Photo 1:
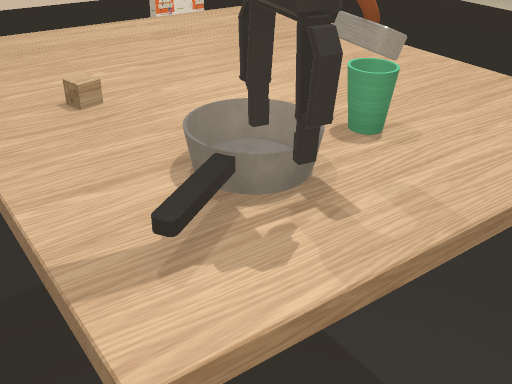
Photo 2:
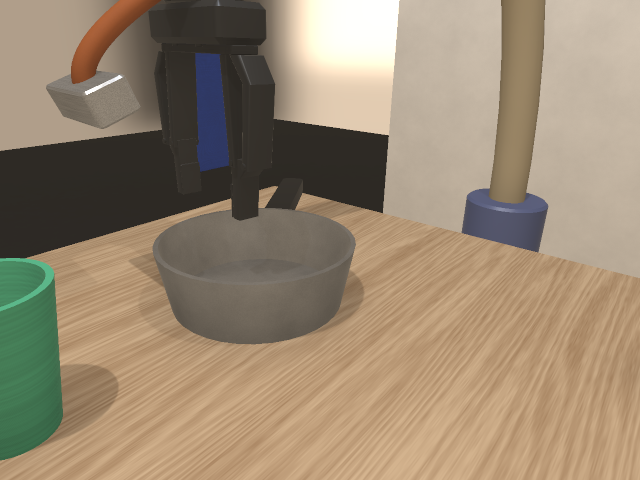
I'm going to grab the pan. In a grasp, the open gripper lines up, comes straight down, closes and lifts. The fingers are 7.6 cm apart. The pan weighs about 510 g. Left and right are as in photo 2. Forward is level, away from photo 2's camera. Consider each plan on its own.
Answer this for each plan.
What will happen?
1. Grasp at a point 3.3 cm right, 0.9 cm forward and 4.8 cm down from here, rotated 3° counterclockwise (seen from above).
It swings in the fingers, since they grip too far from its center of mass.
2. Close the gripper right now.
The fingers miss it, and close on air.
